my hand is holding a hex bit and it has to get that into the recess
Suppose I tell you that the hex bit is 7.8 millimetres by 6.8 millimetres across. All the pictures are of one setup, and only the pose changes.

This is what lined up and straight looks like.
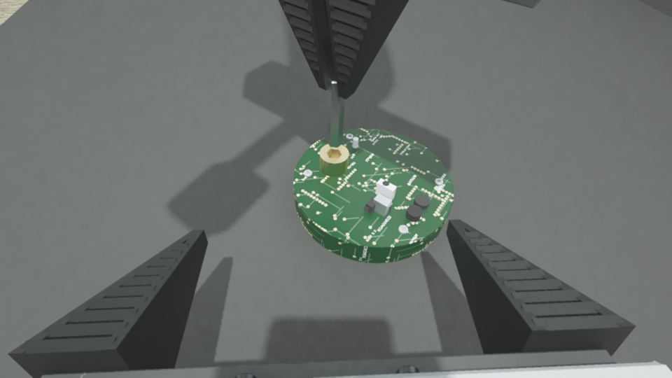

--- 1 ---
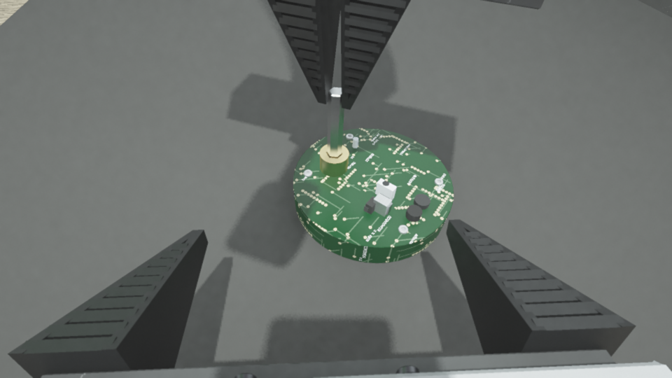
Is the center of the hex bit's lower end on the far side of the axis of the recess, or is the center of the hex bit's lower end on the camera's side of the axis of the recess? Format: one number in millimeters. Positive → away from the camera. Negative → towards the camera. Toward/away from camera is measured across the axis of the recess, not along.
0
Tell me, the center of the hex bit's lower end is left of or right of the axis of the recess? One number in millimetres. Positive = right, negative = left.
0
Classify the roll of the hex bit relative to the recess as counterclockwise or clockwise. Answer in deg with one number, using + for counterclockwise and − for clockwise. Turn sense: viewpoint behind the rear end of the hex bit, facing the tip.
0

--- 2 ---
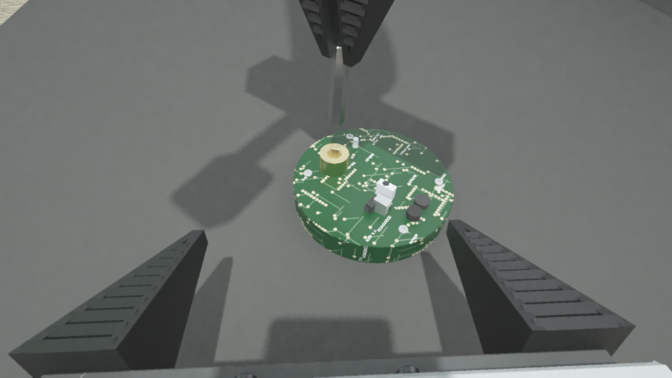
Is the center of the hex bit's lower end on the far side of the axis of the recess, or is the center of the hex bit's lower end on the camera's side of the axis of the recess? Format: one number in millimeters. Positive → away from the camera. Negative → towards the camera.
-2
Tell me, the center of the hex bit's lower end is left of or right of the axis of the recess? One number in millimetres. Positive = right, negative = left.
0
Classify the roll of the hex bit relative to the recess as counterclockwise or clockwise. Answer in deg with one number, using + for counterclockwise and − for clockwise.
0

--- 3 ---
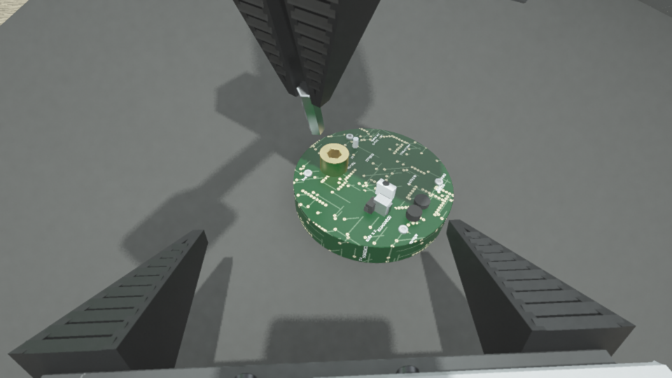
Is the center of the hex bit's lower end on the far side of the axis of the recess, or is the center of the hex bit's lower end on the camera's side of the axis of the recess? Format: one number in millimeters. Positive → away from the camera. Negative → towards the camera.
-1
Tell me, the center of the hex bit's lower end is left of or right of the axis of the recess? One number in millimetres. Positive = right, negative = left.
-9
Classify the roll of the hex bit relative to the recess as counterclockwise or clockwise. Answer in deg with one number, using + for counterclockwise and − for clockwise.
+1

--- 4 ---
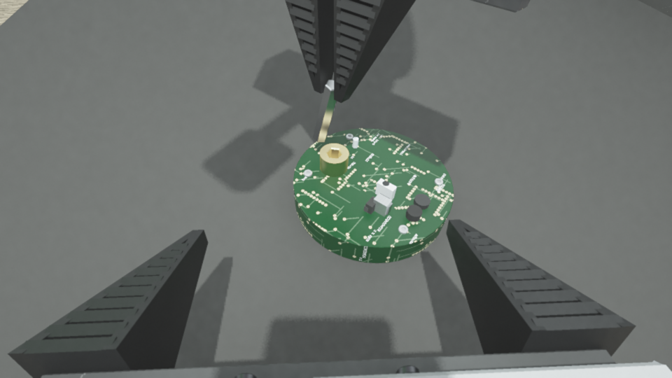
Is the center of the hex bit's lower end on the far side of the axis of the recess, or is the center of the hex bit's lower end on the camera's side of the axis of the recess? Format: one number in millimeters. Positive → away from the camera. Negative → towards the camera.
+11
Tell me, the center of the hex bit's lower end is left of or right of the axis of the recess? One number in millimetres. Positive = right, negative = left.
-8
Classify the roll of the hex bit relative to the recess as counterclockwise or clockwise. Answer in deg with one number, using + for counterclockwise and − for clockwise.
+22

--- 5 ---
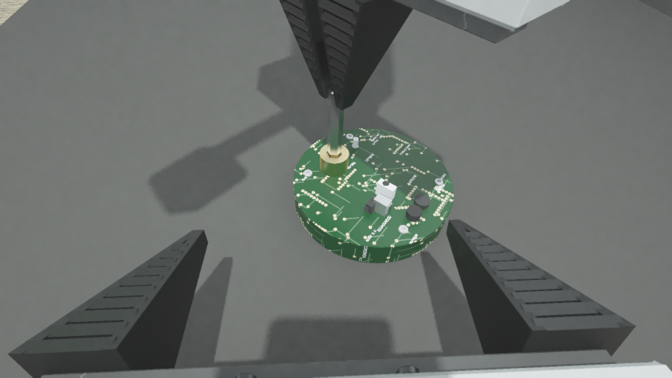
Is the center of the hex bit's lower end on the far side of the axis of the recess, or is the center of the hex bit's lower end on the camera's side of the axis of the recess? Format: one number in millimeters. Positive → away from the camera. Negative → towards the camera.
0
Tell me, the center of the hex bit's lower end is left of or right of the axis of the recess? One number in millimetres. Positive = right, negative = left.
0
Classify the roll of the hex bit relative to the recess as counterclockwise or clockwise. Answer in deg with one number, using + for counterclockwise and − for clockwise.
0

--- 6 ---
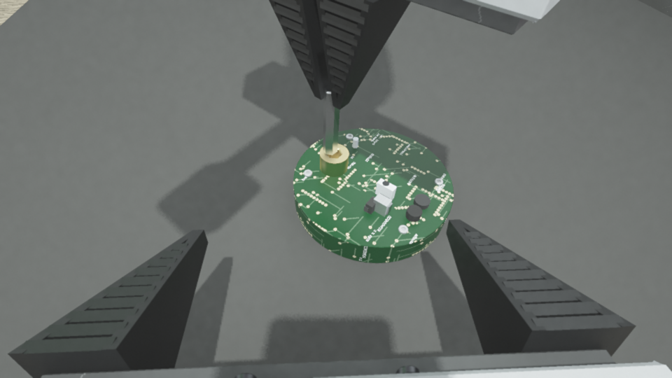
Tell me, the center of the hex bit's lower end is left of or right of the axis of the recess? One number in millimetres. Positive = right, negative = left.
-2
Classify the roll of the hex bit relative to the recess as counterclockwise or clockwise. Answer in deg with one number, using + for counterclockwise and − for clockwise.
-4
